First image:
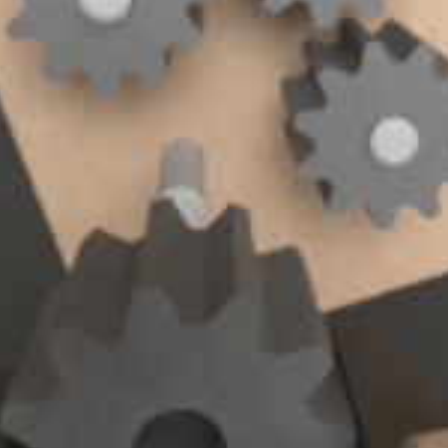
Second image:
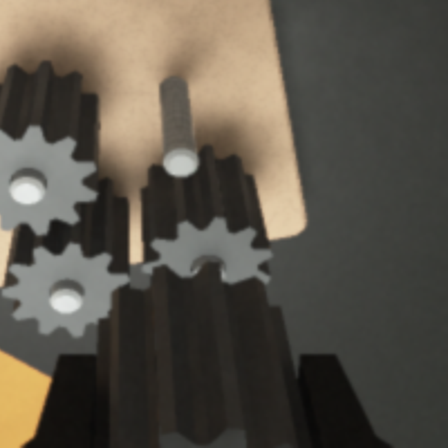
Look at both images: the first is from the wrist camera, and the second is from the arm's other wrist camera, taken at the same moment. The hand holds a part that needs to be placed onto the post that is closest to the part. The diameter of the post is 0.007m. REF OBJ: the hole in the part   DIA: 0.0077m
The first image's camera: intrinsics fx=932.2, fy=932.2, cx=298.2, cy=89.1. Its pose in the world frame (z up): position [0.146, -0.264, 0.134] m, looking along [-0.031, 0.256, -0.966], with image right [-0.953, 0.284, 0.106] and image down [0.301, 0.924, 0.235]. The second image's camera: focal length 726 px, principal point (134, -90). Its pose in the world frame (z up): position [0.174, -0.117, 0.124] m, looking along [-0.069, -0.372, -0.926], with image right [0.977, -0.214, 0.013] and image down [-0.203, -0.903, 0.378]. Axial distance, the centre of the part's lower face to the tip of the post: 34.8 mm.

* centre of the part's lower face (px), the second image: (190, 325)
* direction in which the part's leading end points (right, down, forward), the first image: [-0.10, -0.19, 0.98]

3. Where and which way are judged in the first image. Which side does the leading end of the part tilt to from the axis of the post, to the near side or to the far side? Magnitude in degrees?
3° to the far side

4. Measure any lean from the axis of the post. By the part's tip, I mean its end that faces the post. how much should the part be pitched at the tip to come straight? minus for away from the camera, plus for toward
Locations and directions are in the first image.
+3°
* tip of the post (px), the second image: (181, 165)
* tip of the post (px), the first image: (180, 212)
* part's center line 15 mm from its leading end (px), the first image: (182, 401)
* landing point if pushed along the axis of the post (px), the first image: (188, 208)
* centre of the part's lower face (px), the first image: (186, 327)

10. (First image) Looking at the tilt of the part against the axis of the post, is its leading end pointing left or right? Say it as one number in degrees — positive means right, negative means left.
1
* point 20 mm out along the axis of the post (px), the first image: (177, 272)
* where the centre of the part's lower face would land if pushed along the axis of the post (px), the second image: (175, 167)
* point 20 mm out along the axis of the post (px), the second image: (189, 246)
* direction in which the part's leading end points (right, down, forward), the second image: [-0.02, -0.42, 0.91]
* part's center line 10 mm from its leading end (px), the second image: (196, 391)

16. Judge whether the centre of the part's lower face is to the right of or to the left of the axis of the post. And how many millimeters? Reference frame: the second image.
1.2 mm left
